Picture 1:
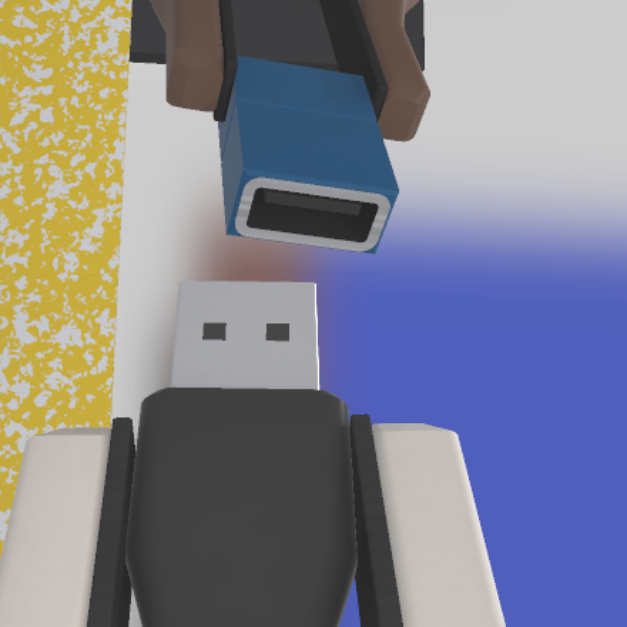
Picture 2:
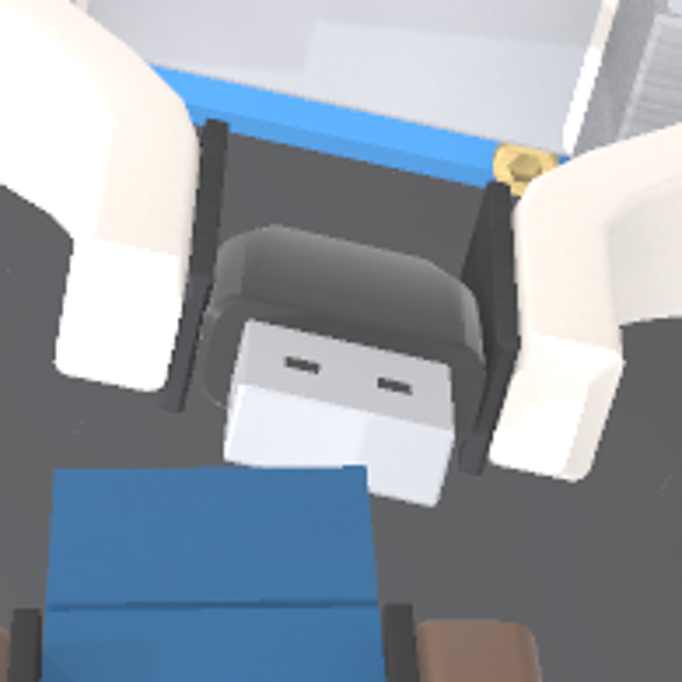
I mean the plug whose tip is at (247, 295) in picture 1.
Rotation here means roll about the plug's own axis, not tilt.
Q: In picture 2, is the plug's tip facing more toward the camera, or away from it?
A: toward
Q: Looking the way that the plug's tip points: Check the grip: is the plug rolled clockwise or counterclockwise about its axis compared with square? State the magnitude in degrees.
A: 0.2° counterclockwise
